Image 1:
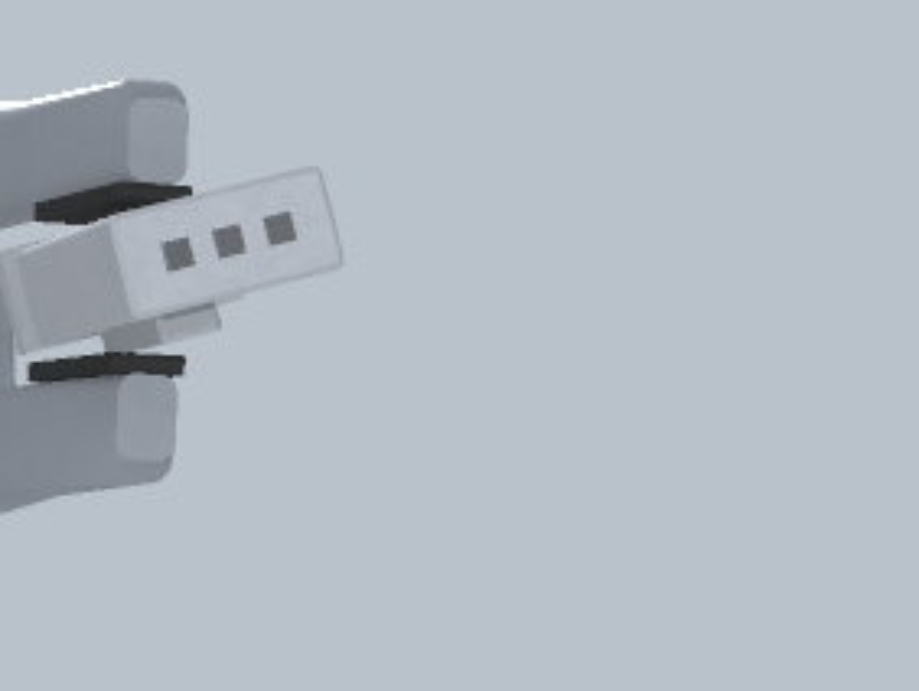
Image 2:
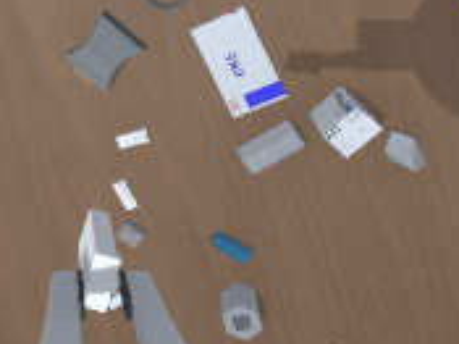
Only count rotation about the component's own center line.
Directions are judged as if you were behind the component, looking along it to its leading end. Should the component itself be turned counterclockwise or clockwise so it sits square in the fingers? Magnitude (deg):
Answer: Counterclockwise, 17°

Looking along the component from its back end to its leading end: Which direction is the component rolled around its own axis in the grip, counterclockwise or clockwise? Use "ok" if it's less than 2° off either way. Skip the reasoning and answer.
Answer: Clockwise

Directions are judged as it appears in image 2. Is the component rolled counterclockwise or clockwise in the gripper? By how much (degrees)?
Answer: Clockwise, 17°

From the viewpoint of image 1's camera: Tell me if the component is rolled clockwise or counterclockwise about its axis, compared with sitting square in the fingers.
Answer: Counterclockwise

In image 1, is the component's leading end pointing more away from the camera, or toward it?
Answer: Toward
